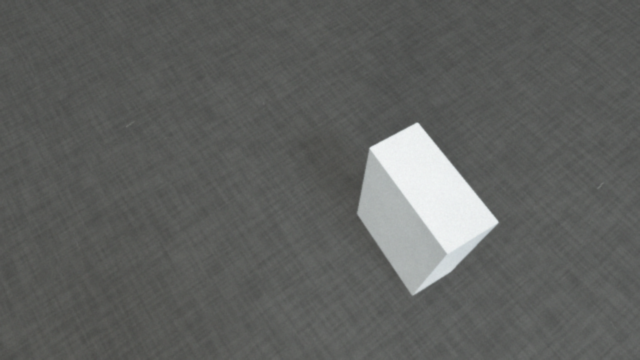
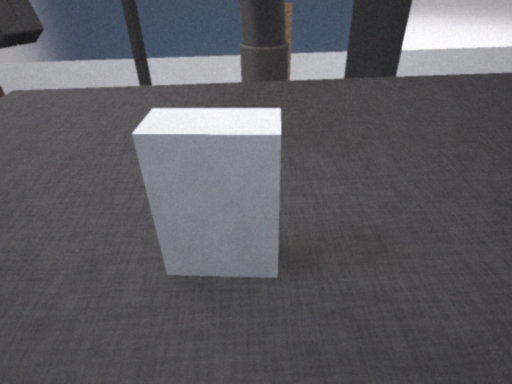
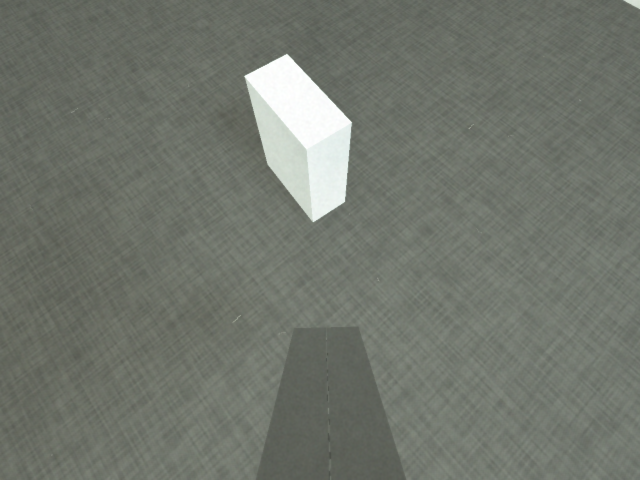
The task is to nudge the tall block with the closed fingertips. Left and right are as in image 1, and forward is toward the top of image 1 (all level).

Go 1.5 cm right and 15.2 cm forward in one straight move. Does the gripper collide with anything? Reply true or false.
false
